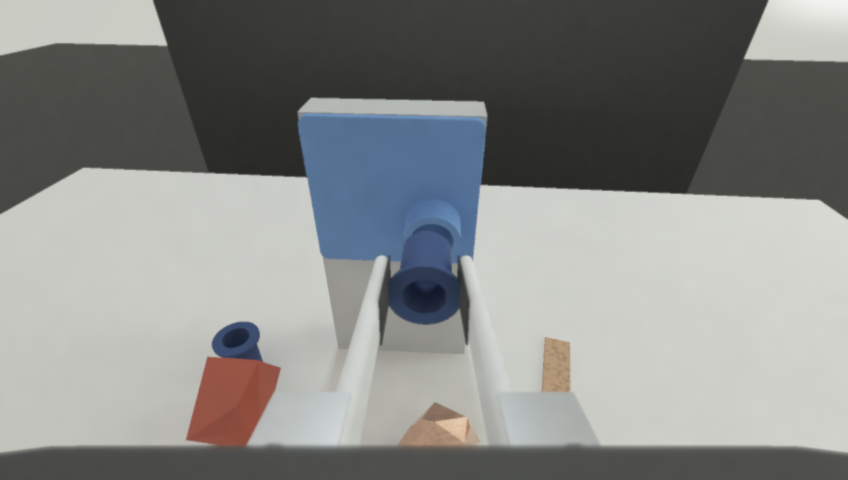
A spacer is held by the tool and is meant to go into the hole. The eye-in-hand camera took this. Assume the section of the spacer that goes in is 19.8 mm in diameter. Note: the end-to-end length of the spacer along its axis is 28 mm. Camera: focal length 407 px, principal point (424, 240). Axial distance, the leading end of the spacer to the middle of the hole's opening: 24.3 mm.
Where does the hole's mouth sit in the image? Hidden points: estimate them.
(431, 241)

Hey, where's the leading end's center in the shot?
(426, 251)

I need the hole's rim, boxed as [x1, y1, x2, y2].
[410, 223, 453, 259]

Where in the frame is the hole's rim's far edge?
(430, 259)

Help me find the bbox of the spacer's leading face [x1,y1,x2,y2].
[402, 231, 451, 270]

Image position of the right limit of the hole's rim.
(453, 243)

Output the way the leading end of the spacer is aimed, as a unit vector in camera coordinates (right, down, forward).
[0.04, -0.55, 0.84]

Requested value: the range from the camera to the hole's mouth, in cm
19.2 cm

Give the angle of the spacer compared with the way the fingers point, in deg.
14°

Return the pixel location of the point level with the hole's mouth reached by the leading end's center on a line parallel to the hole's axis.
(429, 219)

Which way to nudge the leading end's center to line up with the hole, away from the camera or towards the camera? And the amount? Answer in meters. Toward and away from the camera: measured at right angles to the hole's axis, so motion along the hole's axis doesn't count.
Away, 0.0123 m

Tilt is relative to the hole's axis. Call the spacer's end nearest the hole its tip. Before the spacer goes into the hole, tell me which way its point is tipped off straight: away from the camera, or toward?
Away
